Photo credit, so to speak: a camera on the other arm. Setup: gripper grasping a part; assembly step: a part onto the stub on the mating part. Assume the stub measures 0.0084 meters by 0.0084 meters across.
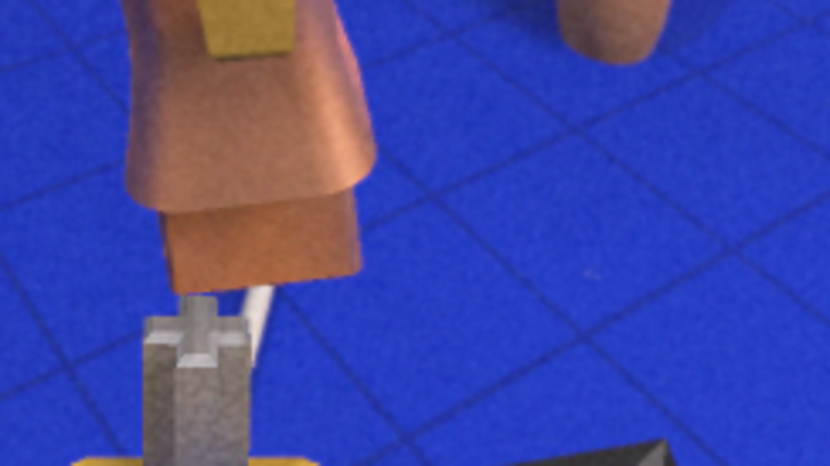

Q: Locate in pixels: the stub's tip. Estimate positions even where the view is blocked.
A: (197, 323)
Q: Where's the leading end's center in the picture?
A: (262, 225)
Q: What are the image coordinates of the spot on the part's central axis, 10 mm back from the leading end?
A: (246, 114)
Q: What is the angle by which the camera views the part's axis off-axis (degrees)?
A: 53
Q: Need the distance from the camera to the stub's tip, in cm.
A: 11.2 cm
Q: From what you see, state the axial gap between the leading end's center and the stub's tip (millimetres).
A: 8.1
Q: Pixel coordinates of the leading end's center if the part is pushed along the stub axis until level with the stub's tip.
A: (260, 317)
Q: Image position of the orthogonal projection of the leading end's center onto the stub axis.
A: (198, 231)
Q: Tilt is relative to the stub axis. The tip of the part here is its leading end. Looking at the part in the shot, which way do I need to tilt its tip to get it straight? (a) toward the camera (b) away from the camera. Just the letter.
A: a
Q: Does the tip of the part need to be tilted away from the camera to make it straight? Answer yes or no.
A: no
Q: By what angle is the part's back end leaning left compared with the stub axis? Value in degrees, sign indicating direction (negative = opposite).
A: 8
